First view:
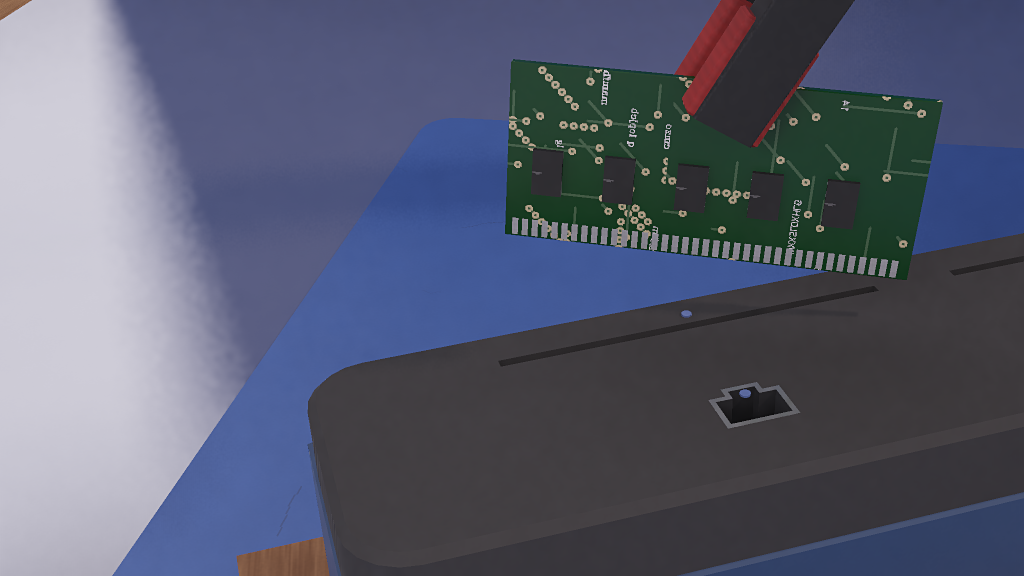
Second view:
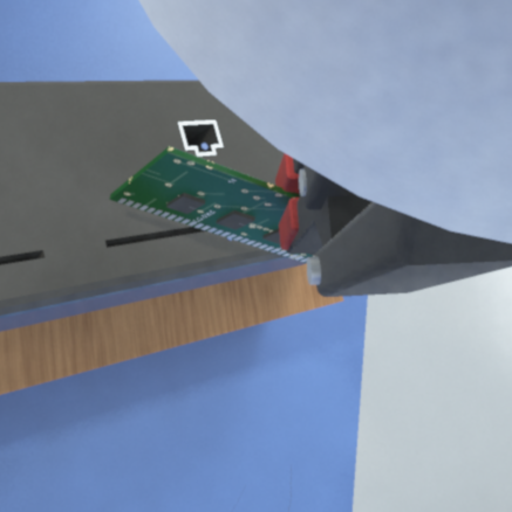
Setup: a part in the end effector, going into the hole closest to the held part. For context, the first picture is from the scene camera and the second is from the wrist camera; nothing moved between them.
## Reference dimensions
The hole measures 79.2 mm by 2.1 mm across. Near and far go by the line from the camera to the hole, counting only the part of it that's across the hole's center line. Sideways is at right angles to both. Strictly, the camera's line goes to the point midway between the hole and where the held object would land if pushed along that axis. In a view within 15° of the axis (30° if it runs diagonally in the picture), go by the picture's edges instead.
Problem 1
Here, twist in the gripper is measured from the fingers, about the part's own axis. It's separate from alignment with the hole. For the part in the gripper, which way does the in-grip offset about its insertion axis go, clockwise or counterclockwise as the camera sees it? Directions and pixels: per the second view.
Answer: clockwise
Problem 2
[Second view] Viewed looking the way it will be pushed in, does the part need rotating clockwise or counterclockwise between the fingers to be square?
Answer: counterclockwise
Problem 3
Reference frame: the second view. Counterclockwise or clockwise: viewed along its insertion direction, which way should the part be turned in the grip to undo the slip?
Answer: It should be turned counterclockwise in the grip.
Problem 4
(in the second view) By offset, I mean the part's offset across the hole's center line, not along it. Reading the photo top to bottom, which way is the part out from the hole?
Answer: Toward the bottom
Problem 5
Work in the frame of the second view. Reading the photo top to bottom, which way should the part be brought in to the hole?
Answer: Toward the top
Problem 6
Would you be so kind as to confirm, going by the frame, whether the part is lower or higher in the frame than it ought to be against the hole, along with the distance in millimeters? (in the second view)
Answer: Lower, 6.0 mm
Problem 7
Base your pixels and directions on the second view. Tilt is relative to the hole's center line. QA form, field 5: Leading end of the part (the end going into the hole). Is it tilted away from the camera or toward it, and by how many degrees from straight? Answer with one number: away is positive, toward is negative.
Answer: 6°
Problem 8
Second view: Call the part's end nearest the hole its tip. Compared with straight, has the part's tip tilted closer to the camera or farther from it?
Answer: Farther from the camera.
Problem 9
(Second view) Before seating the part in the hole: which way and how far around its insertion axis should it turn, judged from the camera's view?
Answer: counterclockwise 26°
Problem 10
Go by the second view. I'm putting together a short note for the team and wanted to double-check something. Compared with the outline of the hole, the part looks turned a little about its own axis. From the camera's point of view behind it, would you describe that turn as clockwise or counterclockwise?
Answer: Clockwise
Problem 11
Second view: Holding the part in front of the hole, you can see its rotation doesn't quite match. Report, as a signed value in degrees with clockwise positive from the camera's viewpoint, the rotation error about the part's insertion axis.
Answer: +26 degrees
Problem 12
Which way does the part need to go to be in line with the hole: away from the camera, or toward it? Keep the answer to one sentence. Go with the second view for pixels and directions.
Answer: It needs to go away from the camera.
